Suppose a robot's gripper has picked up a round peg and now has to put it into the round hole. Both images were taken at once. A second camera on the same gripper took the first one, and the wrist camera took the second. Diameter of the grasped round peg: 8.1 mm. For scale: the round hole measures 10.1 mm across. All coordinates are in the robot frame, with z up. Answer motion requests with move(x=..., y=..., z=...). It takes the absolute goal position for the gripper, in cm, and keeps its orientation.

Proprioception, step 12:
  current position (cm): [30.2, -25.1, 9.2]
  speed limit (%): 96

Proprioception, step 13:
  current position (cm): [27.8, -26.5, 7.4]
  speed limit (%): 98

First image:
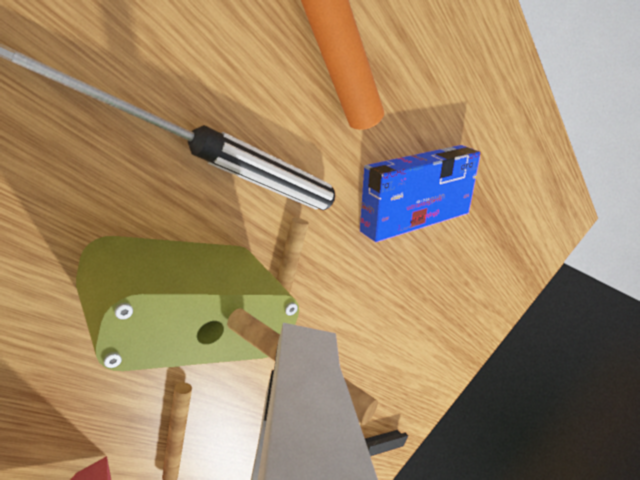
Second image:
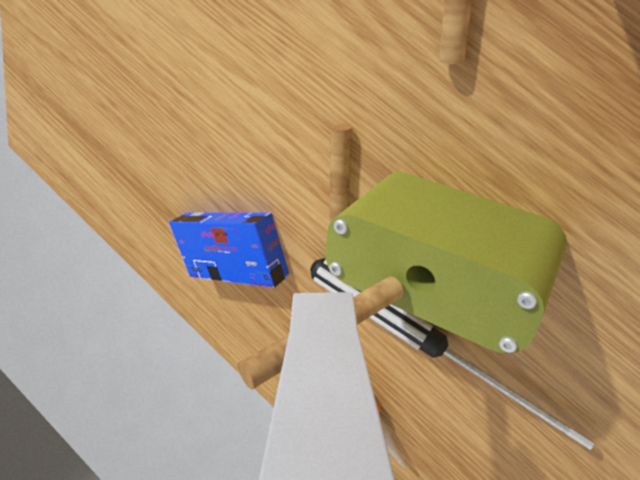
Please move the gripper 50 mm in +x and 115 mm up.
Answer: move(x=32.8, y=-26.5, z=18.9)
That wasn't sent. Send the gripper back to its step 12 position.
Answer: move(x=30.2, y=-25.1, z=9.2)
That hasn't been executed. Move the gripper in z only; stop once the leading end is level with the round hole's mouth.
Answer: move(x=27.8, y=-26.5, z=7.3)
